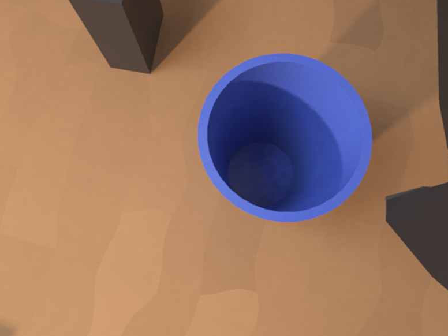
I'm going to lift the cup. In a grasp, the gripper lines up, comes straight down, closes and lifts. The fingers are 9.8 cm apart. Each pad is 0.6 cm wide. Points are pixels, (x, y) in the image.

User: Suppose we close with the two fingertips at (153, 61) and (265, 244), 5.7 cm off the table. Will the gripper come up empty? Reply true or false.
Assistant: true
